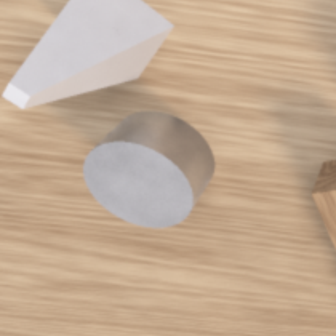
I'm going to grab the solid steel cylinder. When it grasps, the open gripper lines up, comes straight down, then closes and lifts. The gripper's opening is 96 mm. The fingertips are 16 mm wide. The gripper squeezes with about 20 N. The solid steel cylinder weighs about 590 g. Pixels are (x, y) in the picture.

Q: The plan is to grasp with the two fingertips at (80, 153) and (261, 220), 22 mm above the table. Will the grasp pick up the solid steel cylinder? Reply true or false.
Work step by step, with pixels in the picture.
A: Way in: clear.
The fingers overlap it by 11 mm from their tips.
Width at the pads: 53 mm
Once gripped, the pads press on it head-on.
Weight: about 590 g
Center of mass: (153, 170), 2 mm horizontally from the middle of where it's gripped
The pads can hold that.
Answer: true
